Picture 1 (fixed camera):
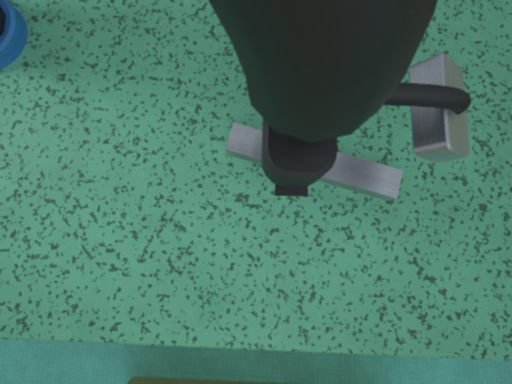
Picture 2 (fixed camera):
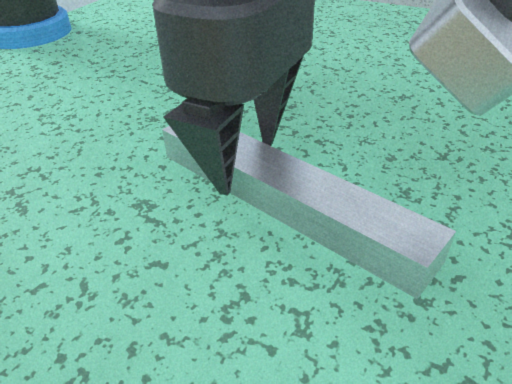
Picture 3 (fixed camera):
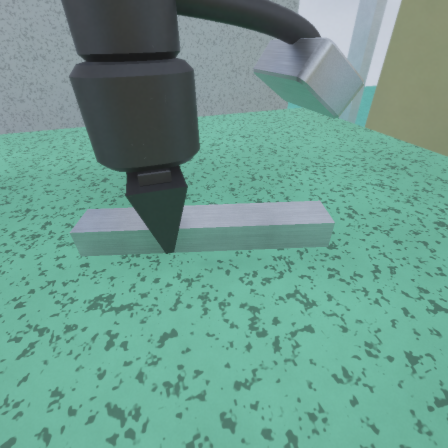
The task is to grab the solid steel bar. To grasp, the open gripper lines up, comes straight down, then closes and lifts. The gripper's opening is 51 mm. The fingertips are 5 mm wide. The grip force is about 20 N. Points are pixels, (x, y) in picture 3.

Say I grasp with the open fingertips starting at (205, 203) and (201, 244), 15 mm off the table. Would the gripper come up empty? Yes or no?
No
